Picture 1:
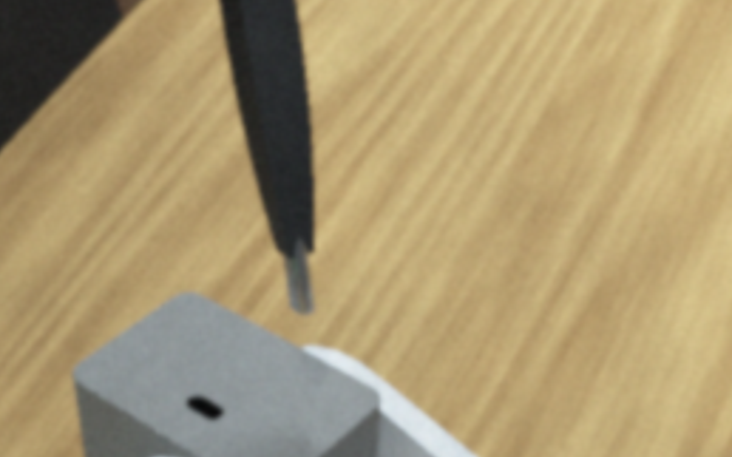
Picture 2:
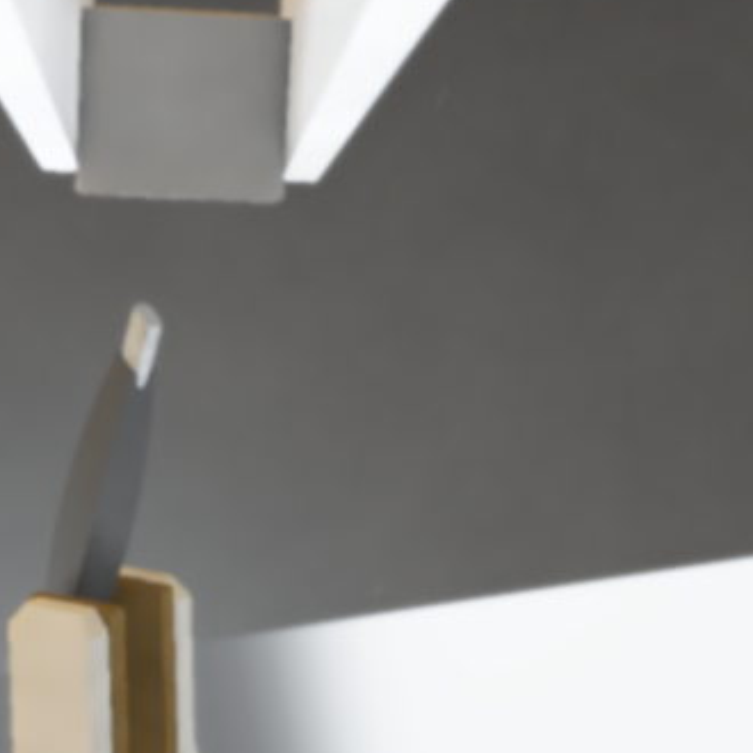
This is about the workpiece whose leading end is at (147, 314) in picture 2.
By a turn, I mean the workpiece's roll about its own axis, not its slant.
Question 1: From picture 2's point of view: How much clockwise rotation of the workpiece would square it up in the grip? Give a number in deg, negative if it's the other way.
-20.2
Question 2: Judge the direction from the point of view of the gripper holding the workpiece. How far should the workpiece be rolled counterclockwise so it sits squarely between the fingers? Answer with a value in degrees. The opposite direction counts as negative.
-20.2
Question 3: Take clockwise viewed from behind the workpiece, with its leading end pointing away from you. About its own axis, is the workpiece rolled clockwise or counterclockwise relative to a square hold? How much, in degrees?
20.2° counterclockwise
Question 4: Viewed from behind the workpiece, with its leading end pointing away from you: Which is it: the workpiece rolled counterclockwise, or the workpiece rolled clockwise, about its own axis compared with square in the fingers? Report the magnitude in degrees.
20.2° counterclockwise
